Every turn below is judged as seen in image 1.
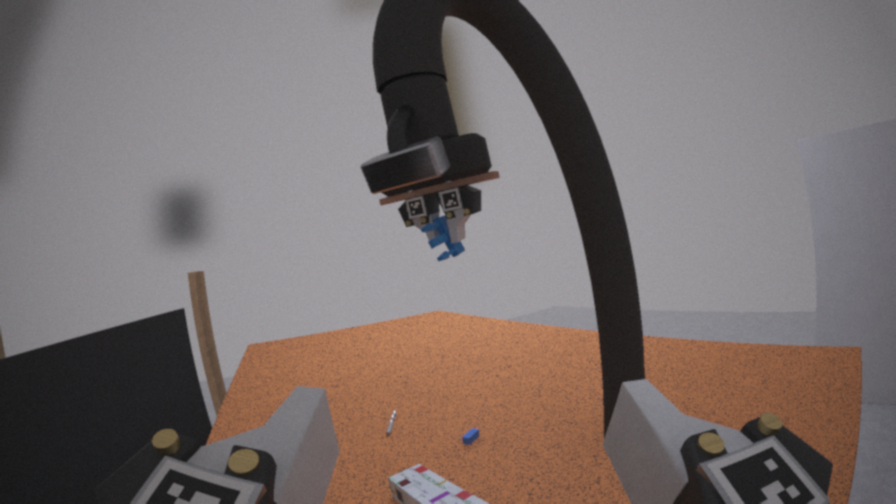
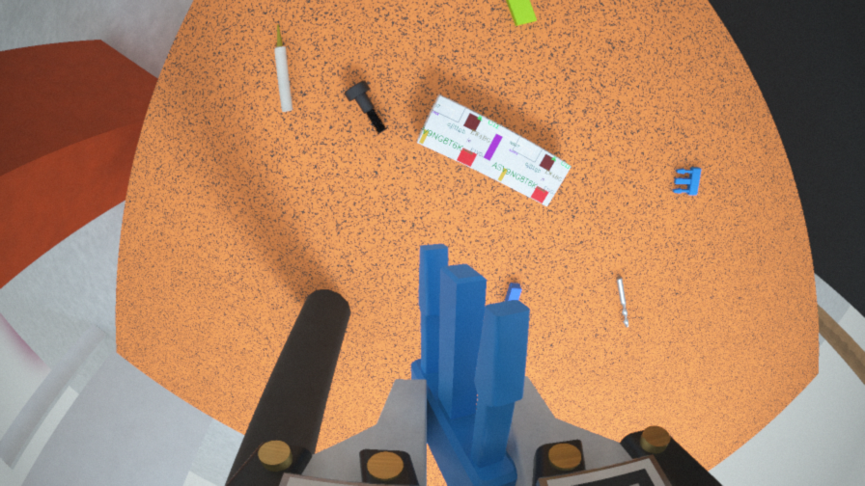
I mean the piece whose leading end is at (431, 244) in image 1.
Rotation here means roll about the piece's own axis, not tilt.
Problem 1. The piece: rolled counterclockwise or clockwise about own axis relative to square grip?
Counterclockwise
